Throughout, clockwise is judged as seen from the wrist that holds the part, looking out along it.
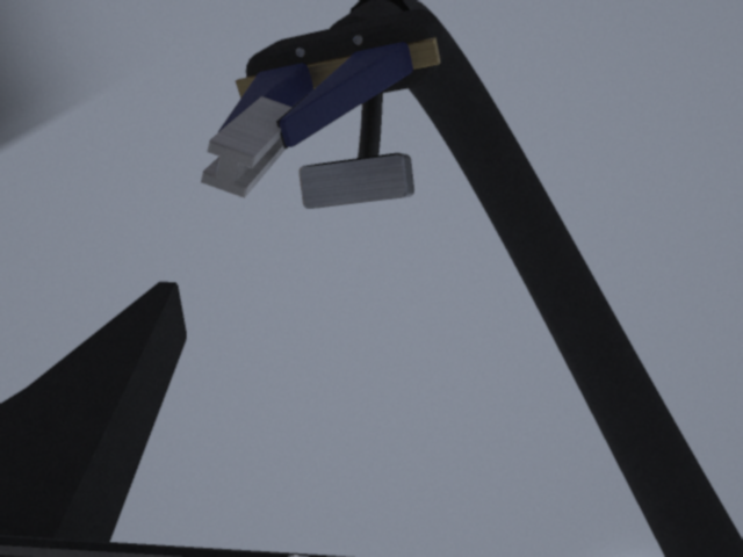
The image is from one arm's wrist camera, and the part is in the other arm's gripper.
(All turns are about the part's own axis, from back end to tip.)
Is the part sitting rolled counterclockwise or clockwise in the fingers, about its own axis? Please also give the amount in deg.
counterclockwise, 31°
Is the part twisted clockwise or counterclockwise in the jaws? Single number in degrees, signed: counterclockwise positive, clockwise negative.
31
